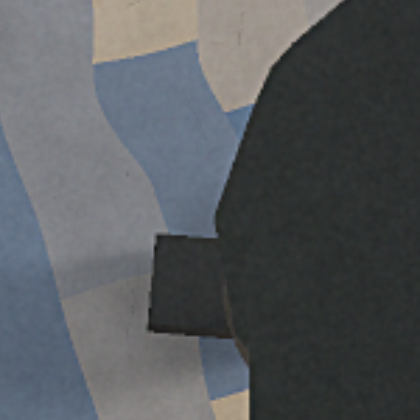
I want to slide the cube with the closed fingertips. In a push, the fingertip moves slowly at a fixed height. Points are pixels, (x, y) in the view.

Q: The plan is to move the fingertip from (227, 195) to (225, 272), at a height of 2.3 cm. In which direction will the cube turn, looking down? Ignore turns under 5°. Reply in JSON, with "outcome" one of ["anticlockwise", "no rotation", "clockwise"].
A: {"outcome": "clockwise"}
